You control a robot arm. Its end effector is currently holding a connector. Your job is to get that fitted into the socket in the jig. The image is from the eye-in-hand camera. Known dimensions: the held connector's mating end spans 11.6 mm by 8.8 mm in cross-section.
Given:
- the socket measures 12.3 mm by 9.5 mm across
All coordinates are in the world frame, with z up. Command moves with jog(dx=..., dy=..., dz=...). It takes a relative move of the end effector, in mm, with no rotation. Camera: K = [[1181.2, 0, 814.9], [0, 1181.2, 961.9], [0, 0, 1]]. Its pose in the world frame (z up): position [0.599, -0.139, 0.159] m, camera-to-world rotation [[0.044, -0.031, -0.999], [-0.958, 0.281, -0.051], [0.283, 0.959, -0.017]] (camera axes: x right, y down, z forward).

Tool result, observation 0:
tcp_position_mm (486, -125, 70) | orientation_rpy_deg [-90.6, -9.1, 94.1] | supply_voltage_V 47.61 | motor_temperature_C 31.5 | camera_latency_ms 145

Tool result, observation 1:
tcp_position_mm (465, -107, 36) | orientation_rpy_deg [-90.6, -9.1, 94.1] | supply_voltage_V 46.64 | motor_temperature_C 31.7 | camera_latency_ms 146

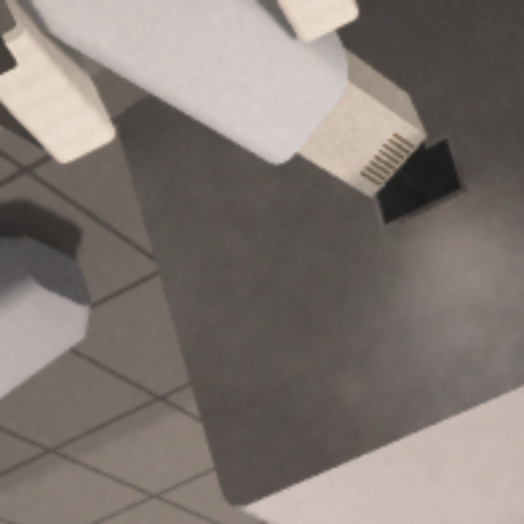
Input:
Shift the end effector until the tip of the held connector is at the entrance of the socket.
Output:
jog(dx=-5, dy=-1, dz=2)

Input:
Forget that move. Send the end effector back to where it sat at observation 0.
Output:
jog(dx=21, dy=-18, dz=34)
